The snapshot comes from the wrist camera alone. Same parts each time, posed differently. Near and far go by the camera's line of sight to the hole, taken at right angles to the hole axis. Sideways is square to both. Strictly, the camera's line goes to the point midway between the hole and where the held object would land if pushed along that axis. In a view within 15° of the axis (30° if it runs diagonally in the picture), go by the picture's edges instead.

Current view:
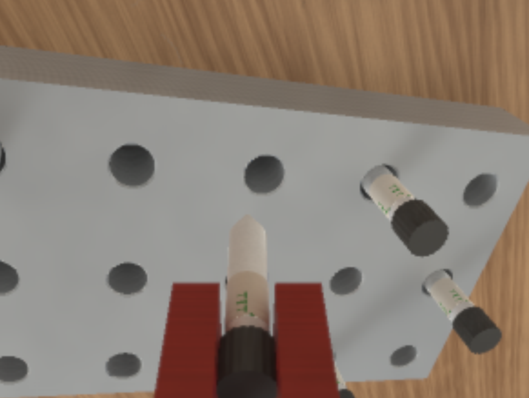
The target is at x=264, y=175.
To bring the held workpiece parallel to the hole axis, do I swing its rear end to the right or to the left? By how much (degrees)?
12° right

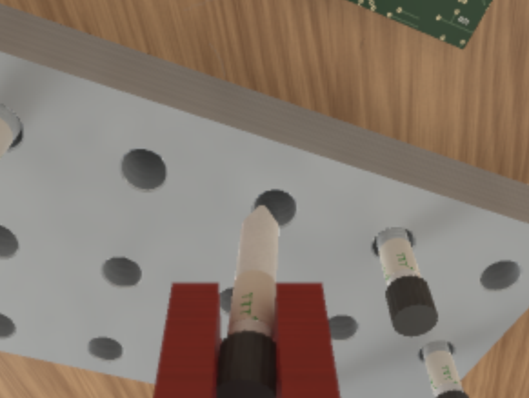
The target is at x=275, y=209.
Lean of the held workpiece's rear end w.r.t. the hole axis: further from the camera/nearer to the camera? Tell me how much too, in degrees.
3° further
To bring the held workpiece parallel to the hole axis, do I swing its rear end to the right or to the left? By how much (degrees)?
3° right

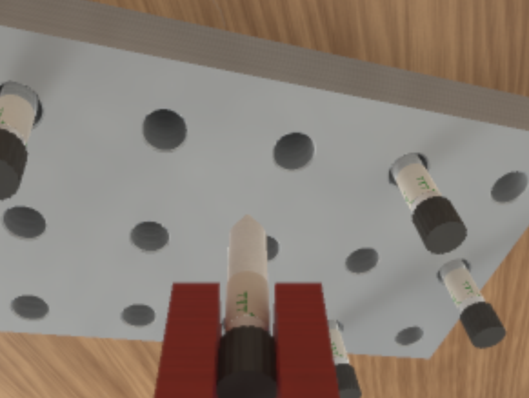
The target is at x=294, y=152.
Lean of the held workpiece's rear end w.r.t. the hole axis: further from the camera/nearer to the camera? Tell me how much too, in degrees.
7° nearer
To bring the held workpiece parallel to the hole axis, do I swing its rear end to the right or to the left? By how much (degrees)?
5° right

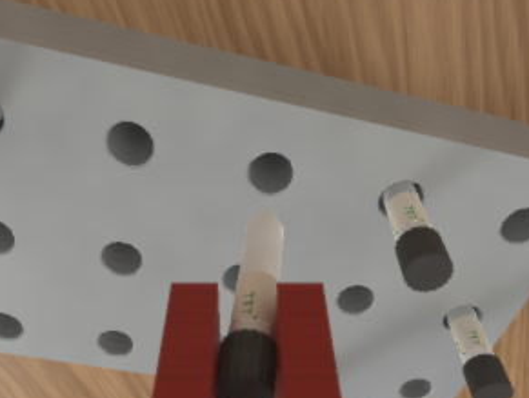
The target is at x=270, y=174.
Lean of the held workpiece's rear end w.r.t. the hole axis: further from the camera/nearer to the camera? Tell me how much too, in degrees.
3° further
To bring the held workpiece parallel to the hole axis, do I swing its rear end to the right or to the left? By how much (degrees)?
5° right

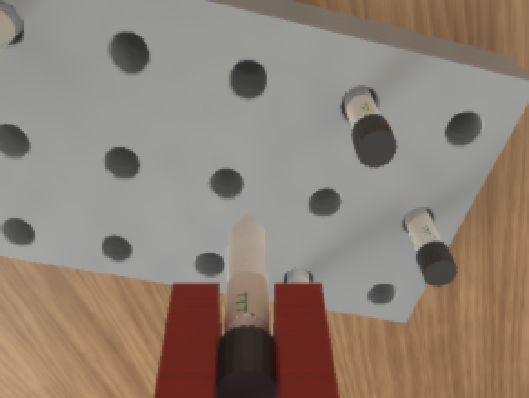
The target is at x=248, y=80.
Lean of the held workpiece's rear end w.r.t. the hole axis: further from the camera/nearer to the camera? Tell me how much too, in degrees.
0°
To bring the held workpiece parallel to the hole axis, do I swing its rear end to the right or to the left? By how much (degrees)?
0°

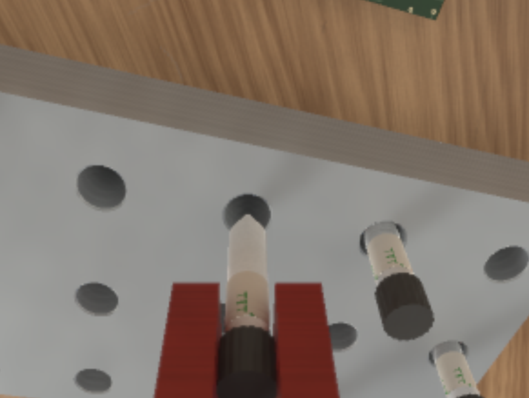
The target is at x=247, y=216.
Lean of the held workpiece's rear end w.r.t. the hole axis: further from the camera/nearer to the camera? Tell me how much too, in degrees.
0°
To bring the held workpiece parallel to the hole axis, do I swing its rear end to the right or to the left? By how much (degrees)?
0°

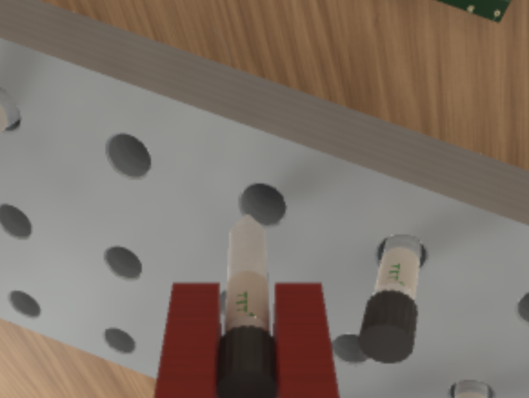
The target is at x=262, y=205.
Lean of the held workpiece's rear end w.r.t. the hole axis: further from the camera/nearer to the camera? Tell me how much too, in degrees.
8° nearer
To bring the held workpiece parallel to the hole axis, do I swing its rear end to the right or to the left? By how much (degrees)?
16° left

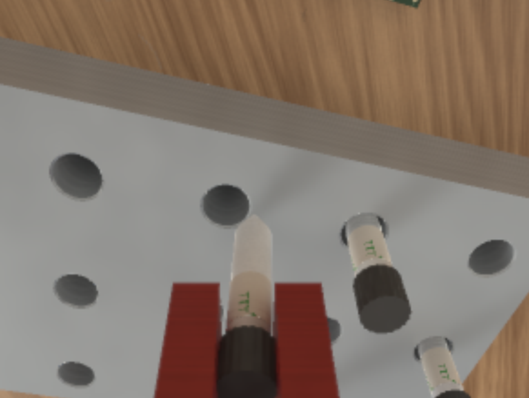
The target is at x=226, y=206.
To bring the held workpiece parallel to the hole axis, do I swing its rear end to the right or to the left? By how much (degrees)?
1° right
